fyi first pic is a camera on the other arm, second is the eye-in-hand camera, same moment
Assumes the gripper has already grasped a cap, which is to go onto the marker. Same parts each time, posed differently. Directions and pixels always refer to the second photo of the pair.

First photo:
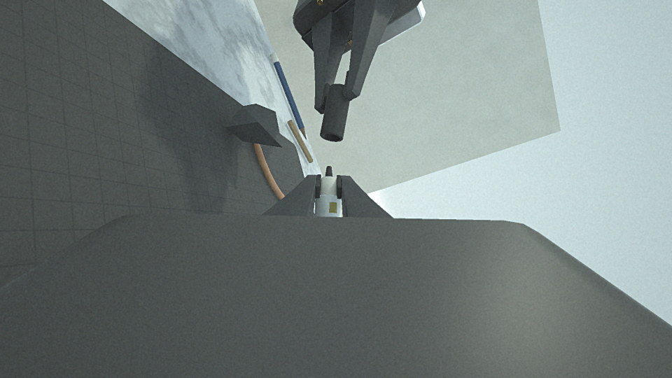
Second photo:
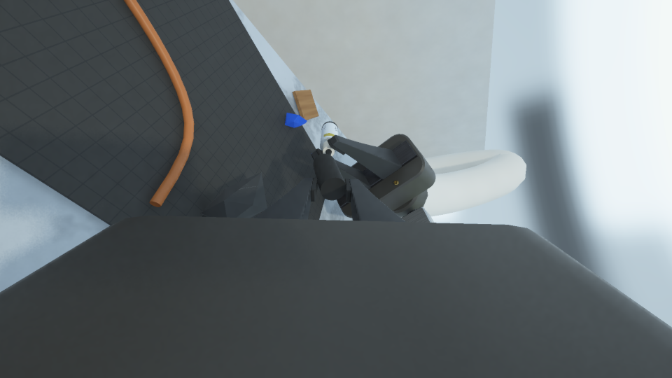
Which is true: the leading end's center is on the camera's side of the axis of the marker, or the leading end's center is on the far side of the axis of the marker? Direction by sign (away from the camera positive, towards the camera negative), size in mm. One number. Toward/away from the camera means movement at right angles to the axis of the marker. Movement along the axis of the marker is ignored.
-4.1

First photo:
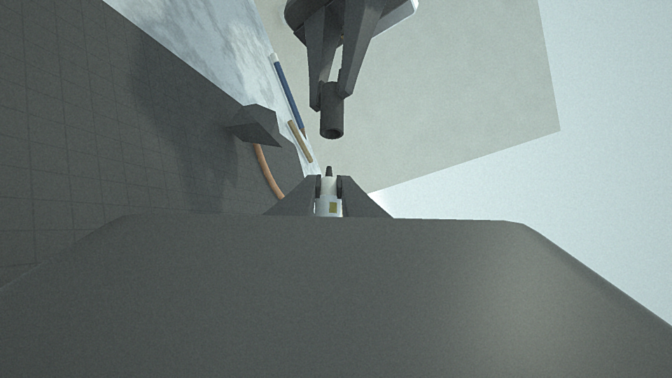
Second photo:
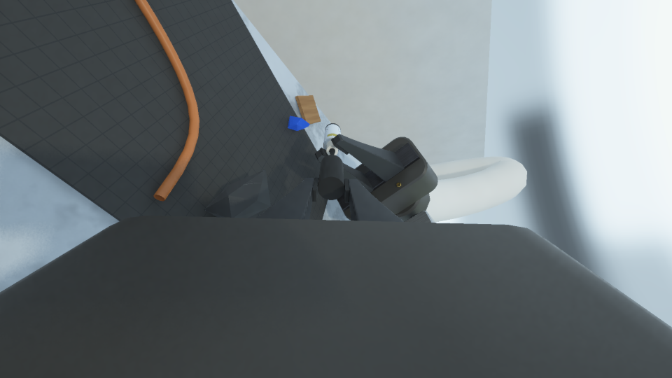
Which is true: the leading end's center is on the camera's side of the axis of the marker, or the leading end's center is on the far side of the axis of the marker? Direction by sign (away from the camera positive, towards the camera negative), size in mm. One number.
-1.7

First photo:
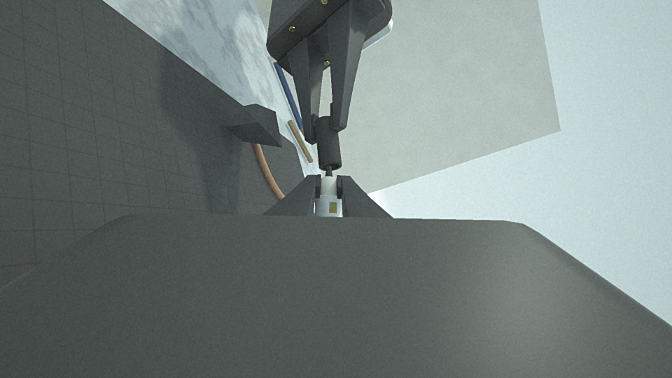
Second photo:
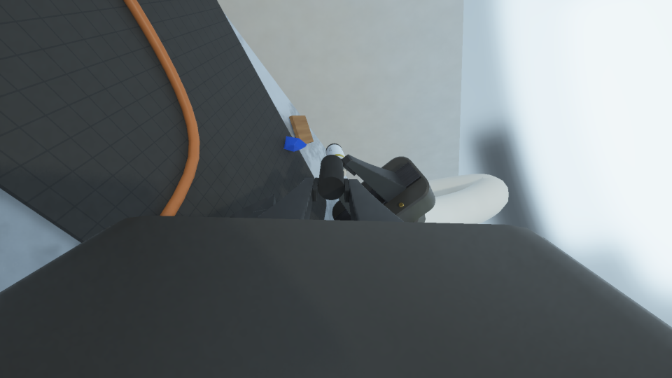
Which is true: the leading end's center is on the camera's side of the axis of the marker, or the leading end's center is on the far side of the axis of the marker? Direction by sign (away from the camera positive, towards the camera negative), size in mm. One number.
-12.3

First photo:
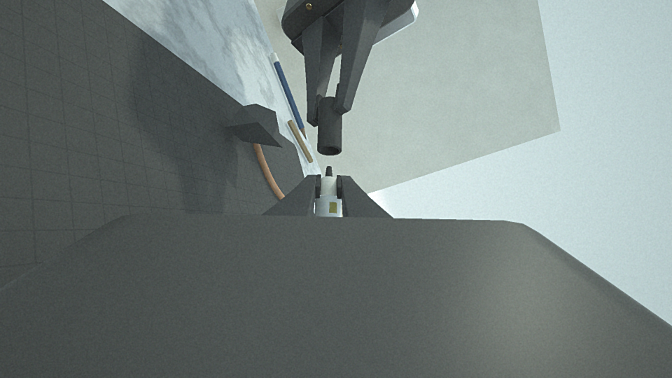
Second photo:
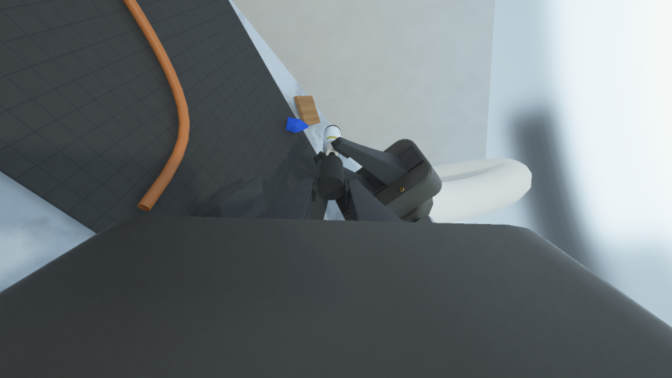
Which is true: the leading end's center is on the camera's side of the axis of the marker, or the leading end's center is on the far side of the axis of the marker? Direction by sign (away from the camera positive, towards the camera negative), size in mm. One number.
0.0

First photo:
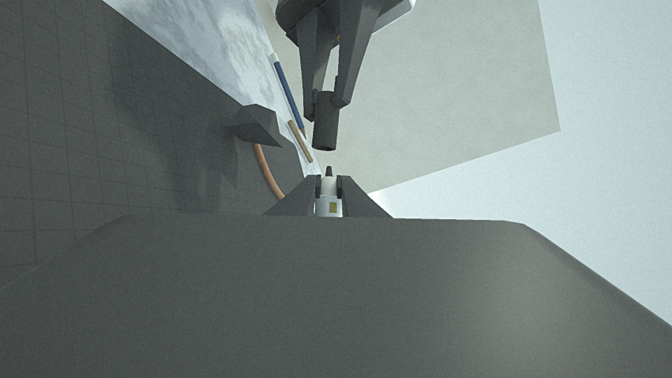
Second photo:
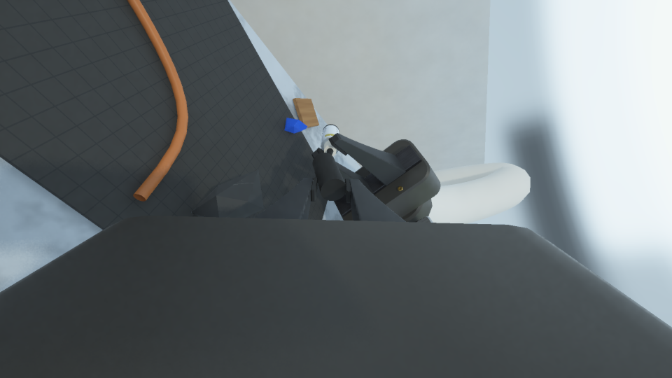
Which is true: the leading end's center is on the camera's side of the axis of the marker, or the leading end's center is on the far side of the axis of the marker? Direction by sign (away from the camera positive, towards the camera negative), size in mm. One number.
1.2
